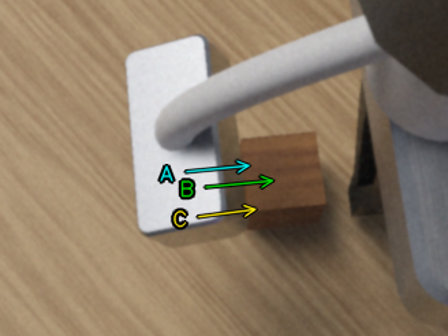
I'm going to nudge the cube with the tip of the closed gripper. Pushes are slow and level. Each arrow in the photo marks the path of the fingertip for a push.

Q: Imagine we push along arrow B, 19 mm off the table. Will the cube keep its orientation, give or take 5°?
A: Yes
